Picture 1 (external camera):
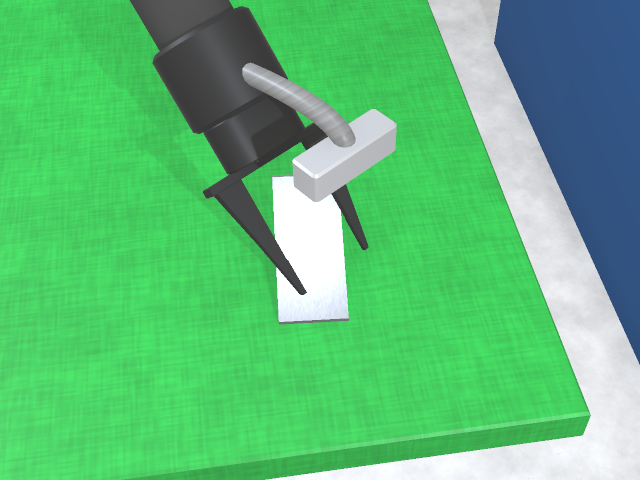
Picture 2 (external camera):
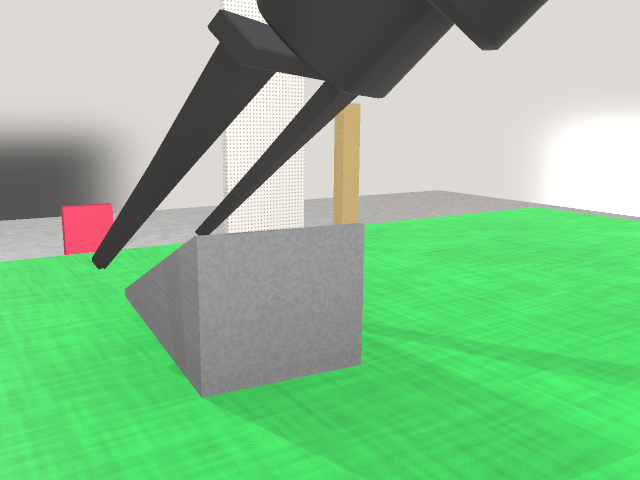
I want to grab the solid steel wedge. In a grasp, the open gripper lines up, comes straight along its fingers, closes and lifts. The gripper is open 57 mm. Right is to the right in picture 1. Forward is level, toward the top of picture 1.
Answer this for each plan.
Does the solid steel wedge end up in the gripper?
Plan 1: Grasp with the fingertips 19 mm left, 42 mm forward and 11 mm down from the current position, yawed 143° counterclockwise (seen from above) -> Yes.
